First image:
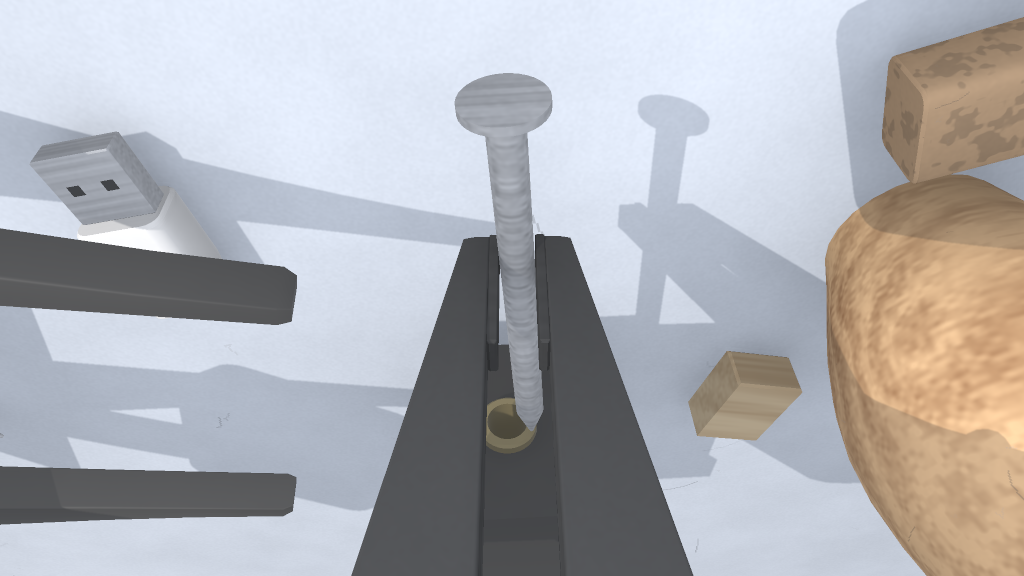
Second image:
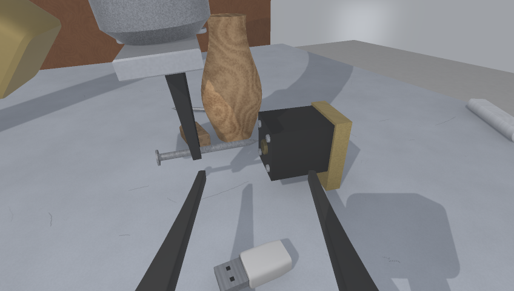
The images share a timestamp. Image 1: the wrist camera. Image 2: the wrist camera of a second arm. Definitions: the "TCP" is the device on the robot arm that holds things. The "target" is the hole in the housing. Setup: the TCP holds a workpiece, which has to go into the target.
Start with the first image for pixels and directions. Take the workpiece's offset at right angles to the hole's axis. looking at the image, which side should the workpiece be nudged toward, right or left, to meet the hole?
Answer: left
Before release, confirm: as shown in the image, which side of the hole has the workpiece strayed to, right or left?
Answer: Right
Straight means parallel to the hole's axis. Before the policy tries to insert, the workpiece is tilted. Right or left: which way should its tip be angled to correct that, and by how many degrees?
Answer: Left, 3 degrees
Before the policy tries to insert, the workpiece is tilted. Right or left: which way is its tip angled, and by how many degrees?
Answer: Right, 3 degrees
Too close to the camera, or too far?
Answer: Too close.
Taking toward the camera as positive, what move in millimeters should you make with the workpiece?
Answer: -2.6 mm
